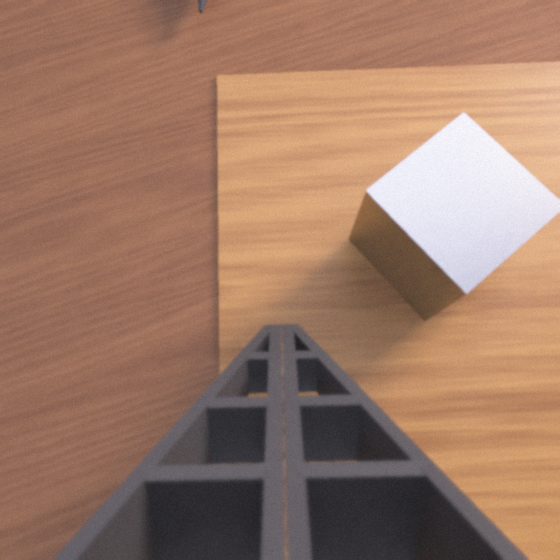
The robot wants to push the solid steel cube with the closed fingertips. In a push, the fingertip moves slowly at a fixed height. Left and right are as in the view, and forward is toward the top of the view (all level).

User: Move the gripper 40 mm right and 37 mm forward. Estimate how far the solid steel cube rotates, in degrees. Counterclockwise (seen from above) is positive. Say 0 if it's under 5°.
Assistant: -9

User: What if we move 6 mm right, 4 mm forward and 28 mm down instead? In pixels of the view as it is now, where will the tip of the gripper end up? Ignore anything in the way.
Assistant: [298, 335]

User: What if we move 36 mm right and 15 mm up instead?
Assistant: [413, 323]
